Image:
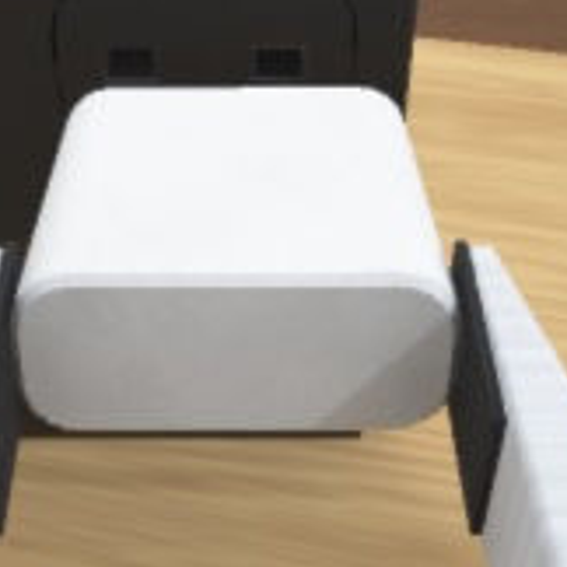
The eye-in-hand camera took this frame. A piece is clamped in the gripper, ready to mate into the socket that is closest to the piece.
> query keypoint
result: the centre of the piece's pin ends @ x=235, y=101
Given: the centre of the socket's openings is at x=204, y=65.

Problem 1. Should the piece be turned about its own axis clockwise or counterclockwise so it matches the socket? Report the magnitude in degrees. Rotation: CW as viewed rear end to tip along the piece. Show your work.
Across its tip, its midline runs from x=135, y=101 to x=334, y=101
Matched to the socket, that would run from x=135, y=101 to x=334, y=100
So it's rolled about 0°
So: 0 deg
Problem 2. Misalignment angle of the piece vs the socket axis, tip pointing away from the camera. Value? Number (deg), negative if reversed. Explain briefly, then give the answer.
Tip at x=235, y=101
50 mm back along its center line: x=235, y=284
If it were straight, that would be at x=236, y=359
The difference has a component of 67.7 px towards the camera
At about 6.51 px/mm, that's 67.7 / 6.51 = 10.4 mm
Its rear end leans asin(10.4 / 50) = 12° that way, so its tip points away from the camera
So: 12
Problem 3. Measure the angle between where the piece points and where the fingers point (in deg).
12 deg
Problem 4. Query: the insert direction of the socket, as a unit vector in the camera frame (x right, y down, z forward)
[0.01, -0.66, 0.75]
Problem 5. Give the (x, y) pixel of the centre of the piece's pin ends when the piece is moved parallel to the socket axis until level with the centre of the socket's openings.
x=235, y=64
